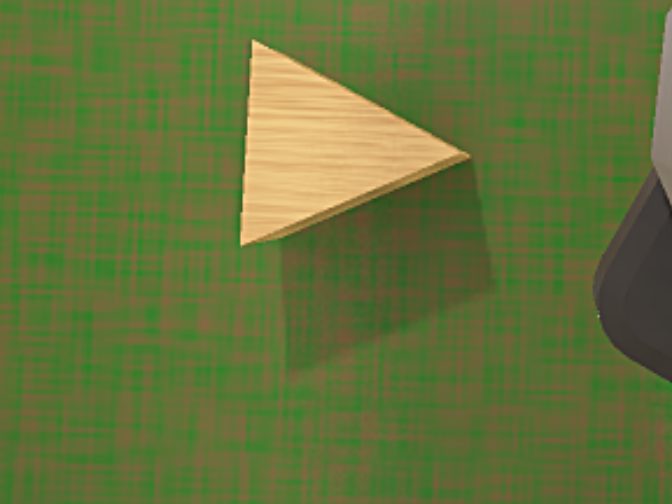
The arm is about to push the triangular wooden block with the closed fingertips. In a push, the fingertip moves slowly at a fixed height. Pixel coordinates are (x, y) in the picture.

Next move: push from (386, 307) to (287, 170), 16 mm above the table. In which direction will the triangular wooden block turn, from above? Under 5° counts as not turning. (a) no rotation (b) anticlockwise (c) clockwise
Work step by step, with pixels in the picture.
In the picture, it goes mostly up.
The center of mass is at (333, 148). Projected to the push's height, it's at (337, 149).
The push's line passes left of the center of mass.
Pushing up, left of the center of mass, turns it clockwise.
Answer: c
